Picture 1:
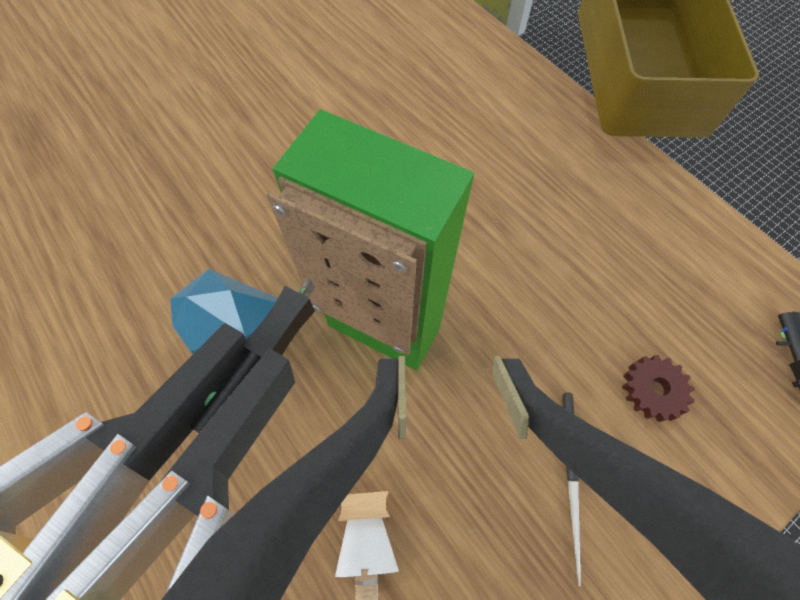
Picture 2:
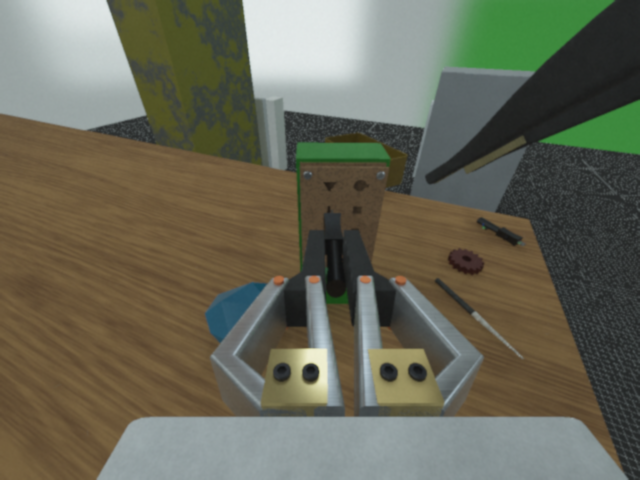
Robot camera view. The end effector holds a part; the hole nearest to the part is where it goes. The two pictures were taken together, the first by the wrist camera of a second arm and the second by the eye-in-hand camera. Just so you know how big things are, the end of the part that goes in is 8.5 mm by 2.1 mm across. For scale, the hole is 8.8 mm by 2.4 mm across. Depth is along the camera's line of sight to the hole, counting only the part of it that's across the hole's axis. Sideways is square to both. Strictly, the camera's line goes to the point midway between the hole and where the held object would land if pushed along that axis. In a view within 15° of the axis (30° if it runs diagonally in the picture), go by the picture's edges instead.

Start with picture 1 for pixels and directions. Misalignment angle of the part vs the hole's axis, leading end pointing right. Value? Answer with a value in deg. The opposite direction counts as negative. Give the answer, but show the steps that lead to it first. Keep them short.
Leading end at [311, 283]
30 mm back along its center line: [268, 342]
If it were straight, that would be at [270, 343]
The difference has a component of 2.2 px left
At about 2.58 px/mm, that's 2.2 / 2.58 = 0.9 mm
Its tail end leans asin(0.9 / 30) = 2° that way, so its leading end points right
Final answer: +2
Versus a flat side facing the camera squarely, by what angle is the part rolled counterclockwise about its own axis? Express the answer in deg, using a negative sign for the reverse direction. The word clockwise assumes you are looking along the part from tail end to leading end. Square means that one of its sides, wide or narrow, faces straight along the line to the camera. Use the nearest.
+24
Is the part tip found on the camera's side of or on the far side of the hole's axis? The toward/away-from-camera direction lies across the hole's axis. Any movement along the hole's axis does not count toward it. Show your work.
Picture 1: leading end at [311, 283], hole at [327, 263]
Picture 2: leading end at [331, 214], hole at [328, 210]
Let g be the gap along the axis, d the offset away from picture 1's camera, and s the offset to the right in picture 1
s ≈ -0.9 mm
In picture 1 it looks 10.8 mm out along the axis: 0.93 g + 0.36 d = 10.8
In picture 2 it looks 2.9 mm out along the axis: 0.53 g + 0.74 d + 0.42 s = 2.9
Solving: g = 13.7 mm, d = -5.4 mm
Final answer: Camera's side
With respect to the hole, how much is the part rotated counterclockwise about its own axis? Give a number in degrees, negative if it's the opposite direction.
+1
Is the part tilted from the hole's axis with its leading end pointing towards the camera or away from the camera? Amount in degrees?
Towards, 1 degree
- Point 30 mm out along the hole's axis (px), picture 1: [289, 319]
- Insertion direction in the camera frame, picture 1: [0.47, -0.80, 0.37]
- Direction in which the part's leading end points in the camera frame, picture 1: [0.50, -0.79, 0.35]
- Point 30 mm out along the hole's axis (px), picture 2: [331, 233]
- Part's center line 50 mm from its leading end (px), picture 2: [334, 261]
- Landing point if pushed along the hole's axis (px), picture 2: [330, 204]
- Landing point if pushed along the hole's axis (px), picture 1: [328, 258]
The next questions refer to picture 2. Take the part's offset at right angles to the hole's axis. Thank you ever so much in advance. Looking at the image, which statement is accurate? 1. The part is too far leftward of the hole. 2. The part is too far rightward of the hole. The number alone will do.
2
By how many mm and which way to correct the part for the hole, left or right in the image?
1.9 mm left
